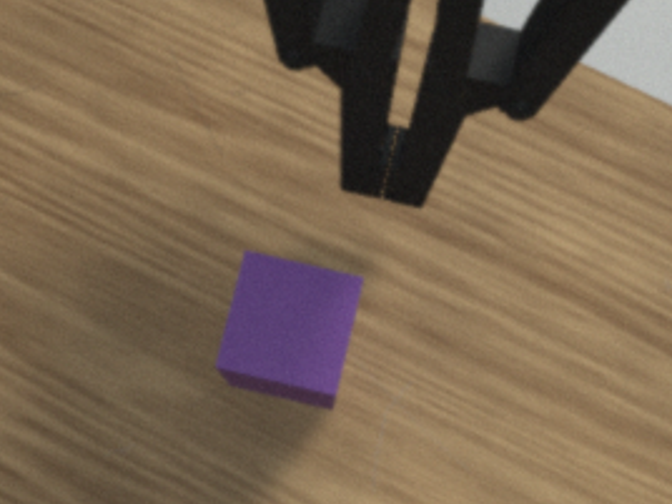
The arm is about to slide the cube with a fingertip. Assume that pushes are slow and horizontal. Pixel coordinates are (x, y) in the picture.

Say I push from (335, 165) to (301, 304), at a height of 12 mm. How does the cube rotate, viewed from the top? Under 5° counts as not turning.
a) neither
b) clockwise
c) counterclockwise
a
